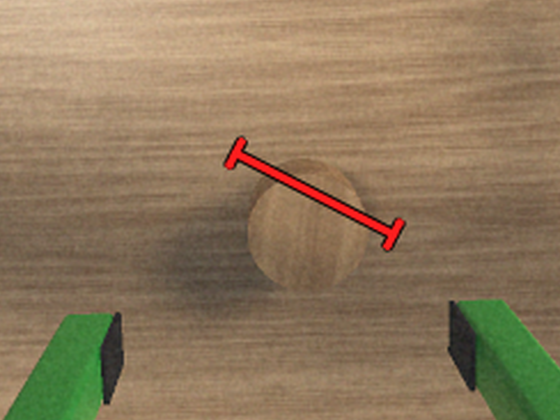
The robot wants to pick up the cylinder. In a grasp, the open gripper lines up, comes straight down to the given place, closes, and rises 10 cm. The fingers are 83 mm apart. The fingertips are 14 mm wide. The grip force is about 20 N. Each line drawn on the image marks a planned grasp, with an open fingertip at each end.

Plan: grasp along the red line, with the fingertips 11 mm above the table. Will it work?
Yes
